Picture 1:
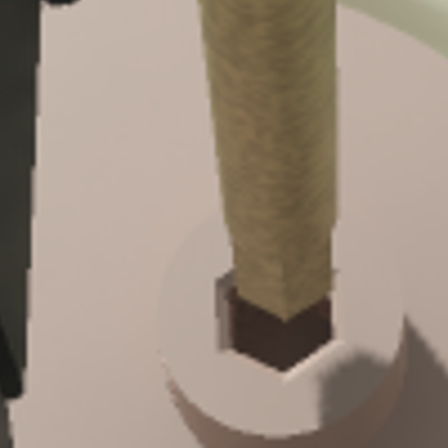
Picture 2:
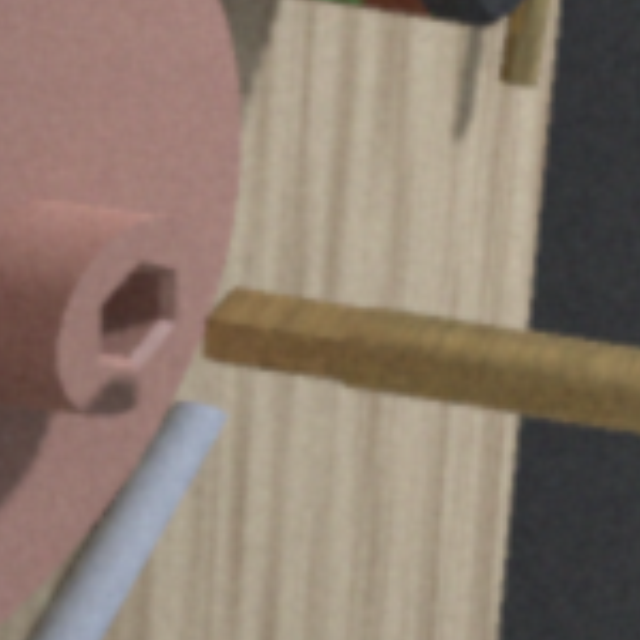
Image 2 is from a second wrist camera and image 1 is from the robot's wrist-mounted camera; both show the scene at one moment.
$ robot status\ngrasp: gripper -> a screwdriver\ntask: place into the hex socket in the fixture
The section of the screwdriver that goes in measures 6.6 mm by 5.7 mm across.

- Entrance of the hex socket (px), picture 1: [279, 311]
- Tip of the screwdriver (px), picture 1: [284, 268]
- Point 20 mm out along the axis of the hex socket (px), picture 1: [259, 182]
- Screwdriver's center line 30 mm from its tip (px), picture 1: [270, 57]
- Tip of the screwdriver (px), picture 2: [225, 325]
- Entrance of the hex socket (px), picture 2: [139, 315]
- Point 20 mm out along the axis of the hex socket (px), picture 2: [420, 351]
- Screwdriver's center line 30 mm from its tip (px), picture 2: [627, 388]
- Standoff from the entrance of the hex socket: 5.5 mm
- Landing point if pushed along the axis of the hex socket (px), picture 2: [147, 315]
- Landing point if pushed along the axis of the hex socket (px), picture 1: [289, 301]
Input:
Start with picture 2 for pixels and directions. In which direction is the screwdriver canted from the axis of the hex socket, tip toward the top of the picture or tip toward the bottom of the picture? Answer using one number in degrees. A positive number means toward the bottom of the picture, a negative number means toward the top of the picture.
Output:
-1.9
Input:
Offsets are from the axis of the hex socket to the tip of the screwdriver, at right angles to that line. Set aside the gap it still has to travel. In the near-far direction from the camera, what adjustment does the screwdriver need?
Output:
Move it nearer the camera.
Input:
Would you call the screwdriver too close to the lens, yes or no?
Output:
No
